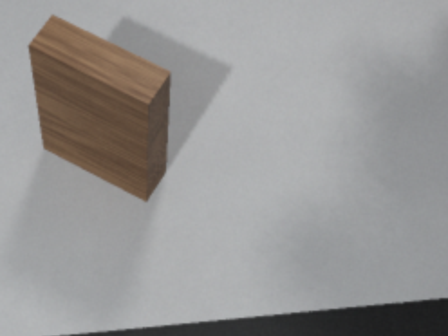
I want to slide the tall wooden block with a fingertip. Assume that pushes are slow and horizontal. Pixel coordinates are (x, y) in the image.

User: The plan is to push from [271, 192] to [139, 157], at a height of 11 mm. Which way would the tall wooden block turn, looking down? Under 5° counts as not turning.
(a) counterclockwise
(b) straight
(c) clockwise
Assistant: b

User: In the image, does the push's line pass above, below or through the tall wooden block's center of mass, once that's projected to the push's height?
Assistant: Through it

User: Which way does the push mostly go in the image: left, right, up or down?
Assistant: left
